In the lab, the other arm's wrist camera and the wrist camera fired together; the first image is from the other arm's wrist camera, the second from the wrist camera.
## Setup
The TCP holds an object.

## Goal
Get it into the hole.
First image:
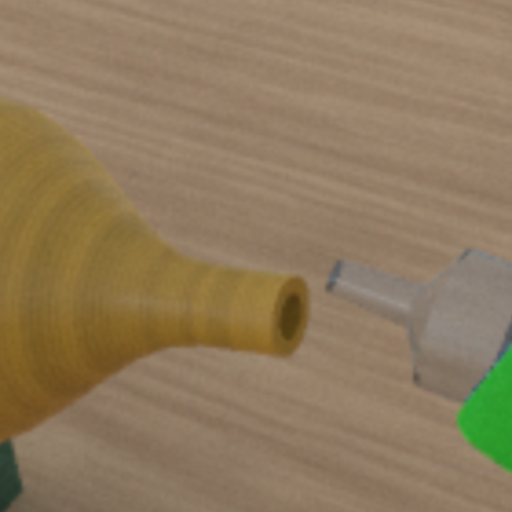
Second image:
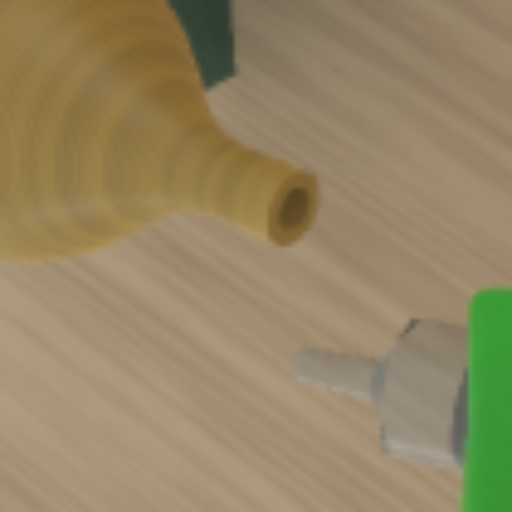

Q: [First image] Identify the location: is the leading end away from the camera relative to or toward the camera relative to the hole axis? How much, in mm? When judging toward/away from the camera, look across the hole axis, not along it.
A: toward, 13.8 mm
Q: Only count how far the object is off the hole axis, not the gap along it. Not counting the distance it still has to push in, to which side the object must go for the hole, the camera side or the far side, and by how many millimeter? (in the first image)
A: To the far side, 13.8 mm.
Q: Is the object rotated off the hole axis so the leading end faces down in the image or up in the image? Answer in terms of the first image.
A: up
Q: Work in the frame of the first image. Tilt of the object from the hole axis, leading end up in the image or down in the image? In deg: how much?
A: up, 13°
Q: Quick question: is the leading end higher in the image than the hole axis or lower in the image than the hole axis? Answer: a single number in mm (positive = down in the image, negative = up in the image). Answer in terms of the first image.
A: -4.5
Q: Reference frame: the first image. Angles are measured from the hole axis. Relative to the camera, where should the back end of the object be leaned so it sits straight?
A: Toward the camera
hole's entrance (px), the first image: (291,316)
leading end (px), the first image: (334,275)
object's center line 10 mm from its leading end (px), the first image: (430,312)
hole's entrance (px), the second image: (294,208)
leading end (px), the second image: (299,363)
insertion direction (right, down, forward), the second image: [-0.81, -0.34, 0.48]
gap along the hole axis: 10.4 mm
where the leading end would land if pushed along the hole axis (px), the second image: (223,326)
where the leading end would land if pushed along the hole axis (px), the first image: (235,263)
